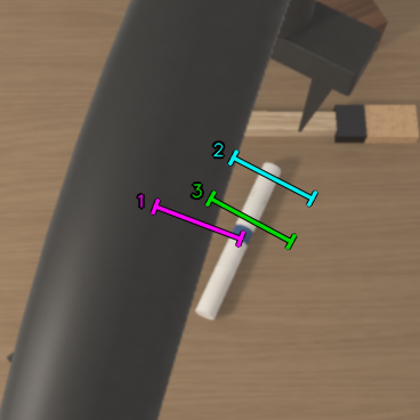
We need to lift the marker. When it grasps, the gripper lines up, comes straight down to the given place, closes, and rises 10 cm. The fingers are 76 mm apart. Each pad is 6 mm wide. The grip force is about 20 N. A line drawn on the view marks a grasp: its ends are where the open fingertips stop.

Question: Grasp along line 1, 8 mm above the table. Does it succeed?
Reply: No
